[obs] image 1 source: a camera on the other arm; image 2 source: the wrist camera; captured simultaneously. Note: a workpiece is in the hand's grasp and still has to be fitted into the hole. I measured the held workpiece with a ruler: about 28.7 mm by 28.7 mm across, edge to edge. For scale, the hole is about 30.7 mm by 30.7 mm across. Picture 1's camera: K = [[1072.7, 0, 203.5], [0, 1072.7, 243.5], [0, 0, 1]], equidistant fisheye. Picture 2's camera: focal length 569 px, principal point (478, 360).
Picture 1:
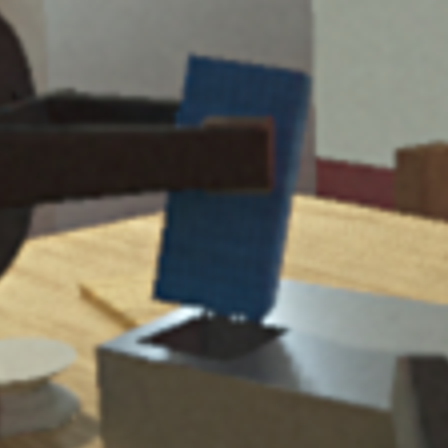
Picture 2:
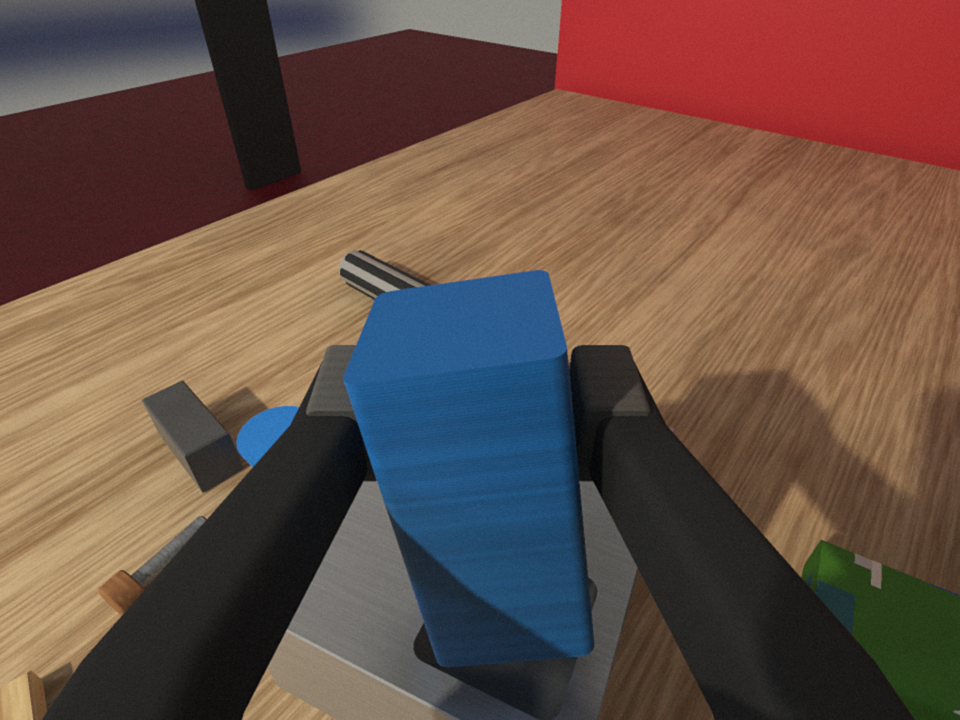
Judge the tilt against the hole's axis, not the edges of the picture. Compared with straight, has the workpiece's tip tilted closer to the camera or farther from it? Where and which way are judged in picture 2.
Closer to the camera.
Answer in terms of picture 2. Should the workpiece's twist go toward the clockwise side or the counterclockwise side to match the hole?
clockwise
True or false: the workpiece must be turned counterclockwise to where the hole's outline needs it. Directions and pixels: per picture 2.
False
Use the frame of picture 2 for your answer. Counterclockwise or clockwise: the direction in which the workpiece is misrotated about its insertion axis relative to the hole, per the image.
counterclockwise
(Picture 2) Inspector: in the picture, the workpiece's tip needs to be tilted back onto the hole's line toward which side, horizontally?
Left
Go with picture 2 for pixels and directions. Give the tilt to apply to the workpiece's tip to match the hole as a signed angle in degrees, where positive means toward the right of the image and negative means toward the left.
-10°
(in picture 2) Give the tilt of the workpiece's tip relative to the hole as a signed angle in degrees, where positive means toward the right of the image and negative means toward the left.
+10°
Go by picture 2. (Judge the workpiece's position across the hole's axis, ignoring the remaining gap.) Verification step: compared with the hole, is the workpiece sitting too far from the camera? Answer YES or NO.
YES
